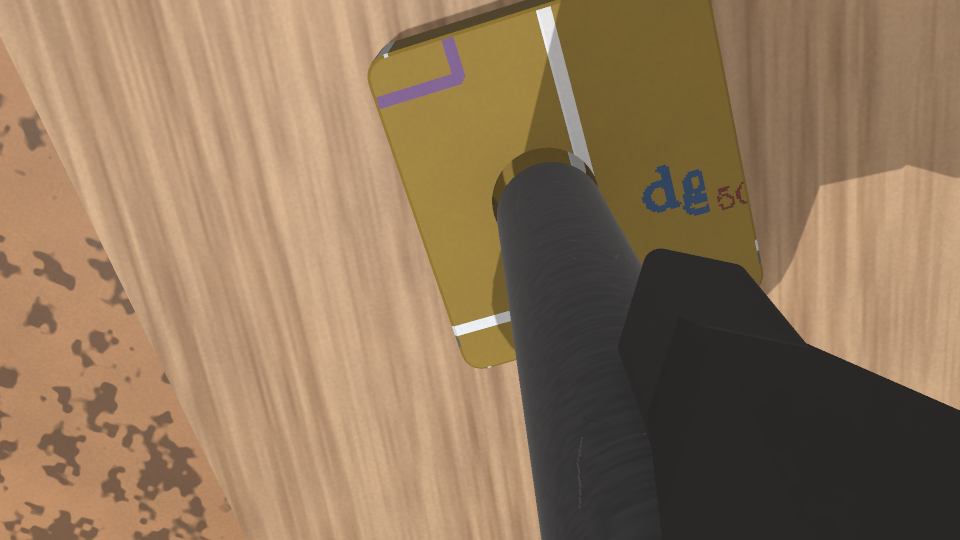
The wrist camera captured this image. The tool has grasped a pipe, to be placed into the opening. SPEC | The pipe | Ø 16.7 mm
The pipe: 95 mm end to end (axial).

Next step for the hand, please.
It's lined up and straight, so slide it straight in.
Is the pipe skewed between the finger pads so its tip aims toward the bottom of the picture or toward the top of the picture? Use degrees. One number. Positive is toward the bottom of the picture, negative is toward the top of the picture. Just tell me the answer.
0
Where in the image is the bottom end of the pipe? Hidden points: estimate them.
x=550, y=214
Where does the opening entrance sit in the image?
x=545, y=200
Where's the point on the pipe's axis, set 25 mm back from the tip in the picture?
x=570, y=272
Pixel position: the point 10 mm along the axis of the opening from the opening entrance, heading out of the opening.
x=551, y=218
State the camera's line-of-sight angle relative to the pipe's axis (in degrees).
18
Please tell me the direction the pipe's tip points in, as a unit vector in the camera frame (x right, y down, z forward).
[-0.02, -0.36, 0.93]
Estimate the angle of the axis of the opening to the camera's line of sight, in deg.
17
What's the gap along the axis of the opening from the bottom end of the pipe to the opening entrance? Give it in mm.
7.8 mm
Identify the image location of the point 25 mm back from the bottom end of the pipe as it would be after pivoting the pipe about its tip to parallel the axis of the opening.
x=570, y=272
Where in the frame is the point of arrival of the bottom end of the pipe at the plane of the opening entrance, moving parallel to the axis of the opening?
x=545, y=200
